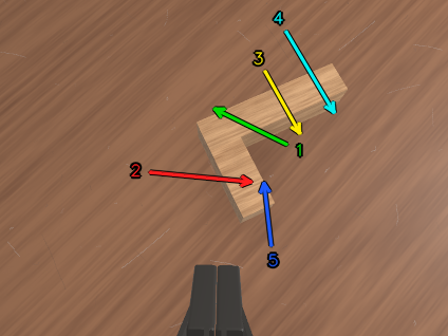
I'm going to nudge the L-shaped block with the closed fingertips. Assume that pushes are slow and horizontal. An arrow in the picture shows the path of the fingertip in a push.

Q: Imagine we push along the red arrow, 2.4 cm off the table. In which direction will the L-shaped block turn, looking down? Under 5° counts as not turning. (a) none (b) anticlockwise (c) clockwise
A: b
